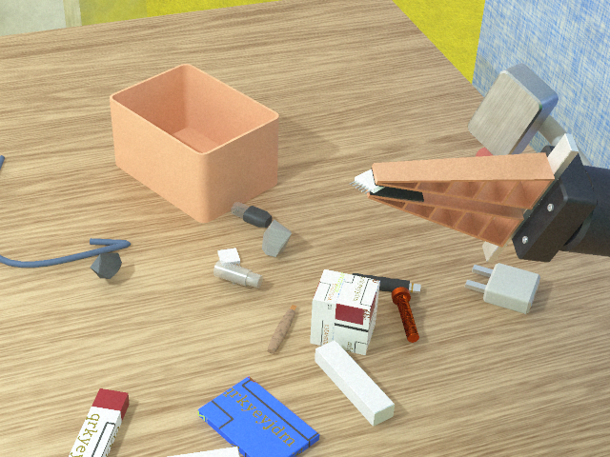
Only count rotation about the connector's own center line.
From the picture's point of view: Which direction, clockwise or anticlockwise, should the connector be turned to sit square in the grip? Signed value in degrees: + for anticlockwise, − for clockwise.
-19
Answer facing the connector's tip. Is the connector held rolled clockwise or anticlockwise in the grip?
Anticlockwise
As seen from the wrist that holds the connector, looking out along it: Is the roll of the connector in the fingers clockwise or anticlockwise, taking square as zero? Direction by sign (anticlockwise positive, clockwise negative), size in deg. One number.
-19
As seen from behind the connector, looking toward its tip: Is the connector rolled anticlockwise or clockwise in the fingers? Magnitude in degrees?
19° clockwise
